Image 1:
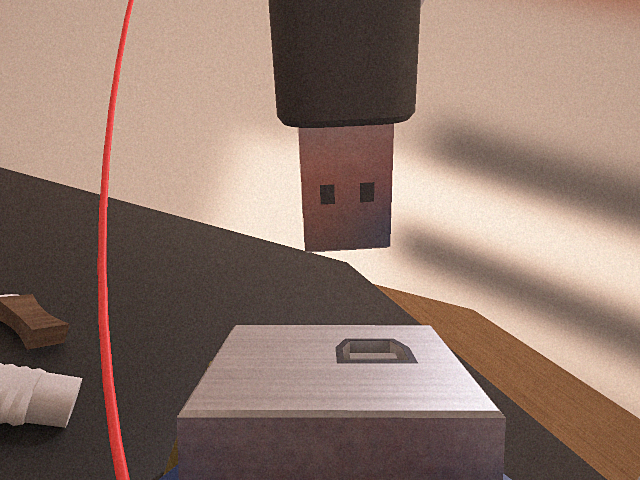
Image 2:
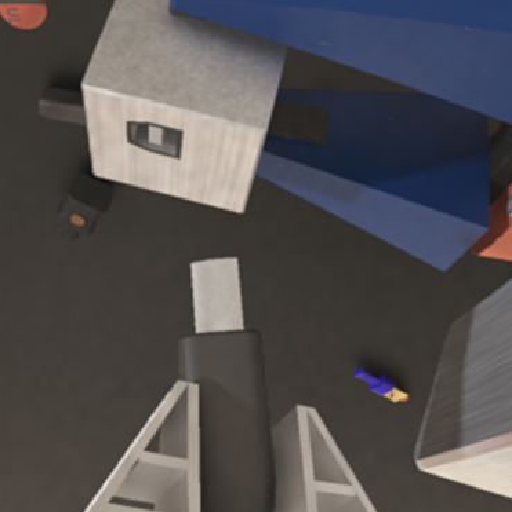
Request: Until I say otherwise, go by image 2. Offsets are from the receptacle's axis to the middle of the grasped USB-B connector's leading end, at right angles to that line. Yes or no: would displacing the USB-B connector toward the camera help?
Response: Yes
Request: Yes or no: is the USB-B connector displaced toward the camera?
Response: No
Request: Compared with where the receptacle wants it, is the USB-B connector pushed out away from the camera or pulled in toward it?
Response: Pushed out
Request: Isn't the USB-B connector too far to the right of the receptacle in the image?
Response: Yes
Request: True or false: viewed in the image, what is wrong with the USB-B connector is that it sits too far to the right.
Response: True
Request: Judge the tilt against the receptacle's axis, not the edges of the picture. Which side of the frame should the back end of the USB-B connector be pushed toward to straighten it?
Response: Left
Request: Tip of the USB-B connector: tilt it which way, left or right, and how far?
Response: 18.4° to the right
